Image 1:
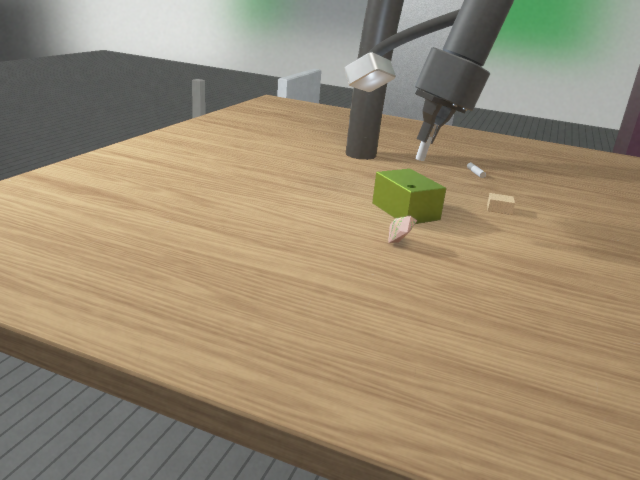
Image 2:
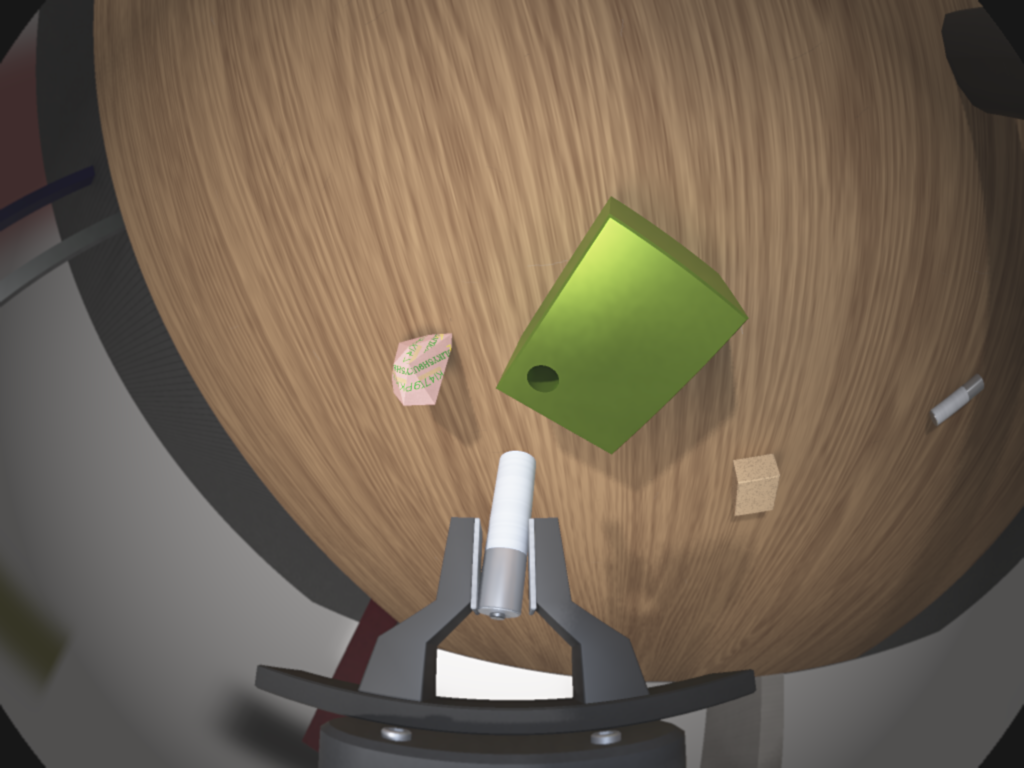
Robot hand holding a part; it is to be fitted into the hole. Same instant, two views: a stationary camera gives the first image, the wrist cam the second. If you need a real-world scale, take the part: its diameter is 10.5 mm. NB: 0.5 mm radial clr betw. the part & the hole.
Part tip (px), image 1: (419, 159)
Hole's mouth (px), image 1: (411, 186)
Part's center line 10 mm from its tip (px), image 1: (422, 151)
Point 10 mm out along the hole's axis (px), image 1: (412, 178)
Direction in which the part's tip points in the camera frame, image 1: [-0.26, 0.89, 0.37]
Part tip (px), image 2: (518, 460)
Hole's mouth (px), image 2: (542, 379)
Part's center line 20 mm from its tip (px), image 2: (510, 523)
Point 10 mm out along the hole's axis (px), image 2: (537, 396)
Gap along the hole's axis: 34 mm
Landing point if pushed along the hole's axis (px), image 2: (541, 390)
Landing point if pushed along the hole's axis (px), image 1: (415, 187)
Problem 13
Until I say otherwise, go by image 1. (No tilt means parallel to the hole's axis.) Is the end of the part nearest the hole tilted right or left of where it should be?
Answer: left
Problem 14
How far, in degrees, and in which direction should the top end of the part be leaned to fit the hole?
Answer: 9° to the left
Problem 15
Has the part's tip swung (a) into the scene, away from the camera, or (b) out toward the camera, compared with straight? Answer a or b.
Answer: b
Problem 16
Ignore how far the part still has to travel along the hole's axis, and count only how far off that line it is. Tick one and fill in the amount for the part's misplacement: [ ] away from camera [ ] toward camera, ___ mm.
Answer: Toward camera, 2 mm
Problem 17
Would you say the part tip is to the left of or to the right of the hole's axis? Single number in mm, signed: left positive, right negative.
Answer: -5
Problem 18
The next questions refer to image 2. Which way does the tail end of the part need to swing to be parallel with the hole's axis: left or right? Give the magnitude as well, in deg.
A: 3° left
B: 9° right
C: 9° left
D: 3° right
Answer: C
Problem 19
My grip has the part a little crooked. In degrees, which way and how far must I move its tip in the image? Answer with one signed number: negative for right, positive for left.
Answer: -9°
